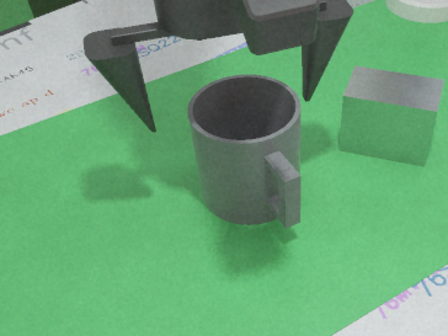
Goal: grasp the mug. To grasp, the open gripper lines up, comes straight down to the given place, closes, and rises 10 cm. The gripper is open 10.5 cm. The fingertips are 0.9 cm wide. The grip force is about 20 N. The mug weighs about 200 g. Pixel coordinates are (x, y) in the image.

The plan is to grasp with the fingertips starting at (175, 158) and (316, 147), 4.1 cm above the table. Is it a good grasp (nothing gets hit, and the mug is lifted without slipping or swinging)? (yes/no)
yes
